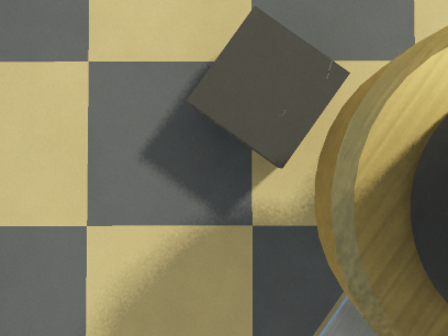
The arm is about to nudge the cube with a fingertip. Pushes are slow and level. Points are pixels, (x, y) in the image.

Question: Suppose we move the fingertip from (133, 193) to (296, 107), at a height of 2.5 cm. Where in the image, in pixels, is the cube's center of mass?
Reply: (267, 92)

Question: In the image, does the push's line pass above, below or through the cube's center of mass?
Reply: Below it

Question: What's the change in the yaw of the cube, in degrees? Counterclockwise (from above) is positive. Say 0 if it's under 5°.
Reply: 32
